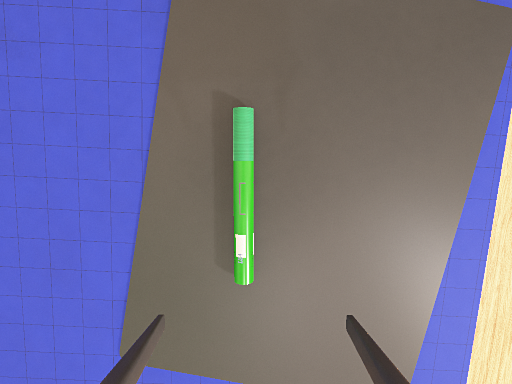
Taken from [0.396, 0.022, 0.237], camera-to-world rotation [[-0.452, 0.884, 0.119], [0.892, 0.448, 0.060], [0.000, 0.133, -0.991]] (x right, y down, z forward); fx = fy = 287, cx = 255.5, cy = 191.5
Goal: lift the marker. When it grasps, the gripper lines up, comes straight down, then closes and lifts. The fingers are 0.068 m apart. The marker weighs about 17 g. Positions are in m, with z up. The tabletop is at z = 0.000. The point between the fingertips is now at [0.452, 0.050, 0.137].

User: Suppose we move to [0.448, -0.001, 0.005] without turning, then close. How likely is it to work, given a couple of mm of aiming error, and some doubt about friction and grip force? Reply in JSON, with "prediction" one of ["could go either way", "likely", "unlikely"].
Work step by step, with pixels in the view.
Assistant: Open fingertips: [161, 198] and [244, 198]
Their height above the table: 0.005 m
Way in: a finger hits the marker at [243, 203].
Answer: {"prediction": "unlikely"}

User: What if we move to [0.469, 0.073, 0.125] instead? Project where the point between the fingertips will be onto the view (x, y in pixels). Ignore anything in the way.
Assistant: [284, 361]

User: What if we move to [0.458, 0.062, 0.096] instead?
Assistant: [272, 295]

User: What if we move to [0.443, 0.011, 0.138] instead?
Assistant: [169, 256]

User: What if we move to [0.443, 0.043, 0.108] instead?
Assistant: [250, 263]

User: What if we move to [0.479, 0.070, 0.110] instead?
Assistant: [266, 354]

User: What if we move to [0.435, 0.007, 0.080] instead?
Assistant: [199, 204]

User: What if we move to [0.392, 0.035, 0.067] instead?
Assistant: [279, 158]

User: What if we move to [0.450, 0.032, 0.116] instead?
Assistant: [221, 272]
